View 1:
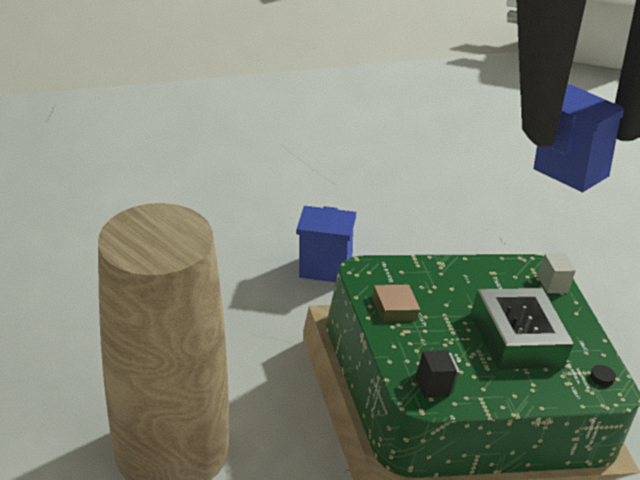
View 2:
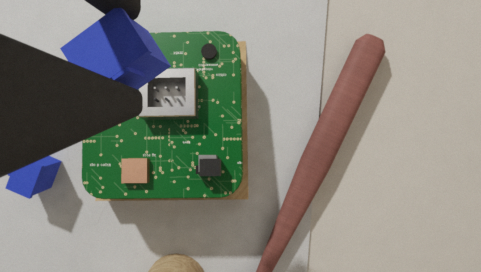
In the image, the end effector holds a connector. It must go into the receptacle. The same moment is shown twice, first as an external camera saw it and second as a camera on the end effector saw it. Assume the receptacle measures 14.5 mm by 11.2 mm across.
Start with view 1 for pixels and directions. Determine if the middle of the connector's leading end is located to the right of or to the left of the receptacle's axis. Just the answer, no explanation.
left
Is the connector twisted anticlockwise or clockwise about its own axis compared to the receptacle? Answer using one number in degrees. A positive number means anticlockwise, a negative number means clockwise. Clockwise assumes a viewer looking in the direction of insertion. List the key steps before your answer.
Across its leading end, its midline runs from [546, 162] to [596, 185]
Matched to the receptacle, that would run from [559, 158] to [583, 189]
So it's rolled about 32° anticlockwise
Final answer: 32
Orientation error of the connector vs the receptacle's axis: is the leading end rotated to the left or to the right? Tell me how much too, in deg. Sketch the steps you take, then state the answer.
Leading end at [571, 173]
10 mm back along its center line: [577, 136]
If it were straight, that would be at [583, 138]
The difference has a component of 6.0 px to the left
At about 4.39 px/mm, that's 6.0 / 4.39 = 1.4 mm
Its back end leans asin(1.4 / 10) = 8° that way, so its leading end points to the right
Final answer: 8° right
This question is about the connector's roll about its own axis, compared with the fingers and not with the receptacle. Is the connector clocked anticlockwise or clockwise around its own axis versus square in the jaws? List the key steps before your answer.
Across its leading end, its midline runs from [546, 162] to [596, 185]
Square in the fingers, that would run from [559, 158] to [583, 189]
So it's rolled about 32° anticlockwise
Final answer: anticlockwise
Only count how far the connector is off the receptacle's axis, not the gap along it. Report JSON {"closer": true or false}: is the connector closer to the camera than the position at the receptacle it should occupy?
{"closer": true}
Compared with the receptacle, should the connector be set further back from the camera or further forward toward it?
Further back
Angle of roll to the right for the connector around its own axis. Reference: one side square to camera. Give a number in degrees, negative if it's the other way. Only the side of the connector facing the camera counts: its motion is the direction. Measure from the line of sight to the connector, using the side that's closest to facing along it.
-30
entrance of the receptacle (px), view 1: [525, 315]
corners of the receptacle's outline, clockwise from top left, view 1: [495, 297], [535, 296], [555, 333], [515, 334]
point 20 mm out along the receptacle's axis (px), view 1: [546, 252]
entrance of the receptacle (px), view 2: [166, 92]
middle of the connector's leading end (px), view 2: [137, 64]
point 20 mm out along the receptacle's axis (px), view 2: [152, 79]
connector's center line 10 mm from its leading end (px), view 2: [121, 57]
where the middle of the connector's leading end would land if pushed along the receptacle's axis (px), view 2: [173, 98]
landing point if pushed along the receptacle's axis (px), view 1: [520, 322]
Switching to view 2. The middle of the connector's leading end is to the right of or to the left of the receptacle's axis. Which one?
right
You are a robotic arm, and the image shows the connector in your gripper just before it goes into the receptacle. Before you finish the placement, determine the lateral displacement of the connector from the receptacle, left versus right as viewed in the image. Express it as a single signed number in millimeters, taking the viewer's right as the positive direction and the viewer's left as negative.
+2.8 mm
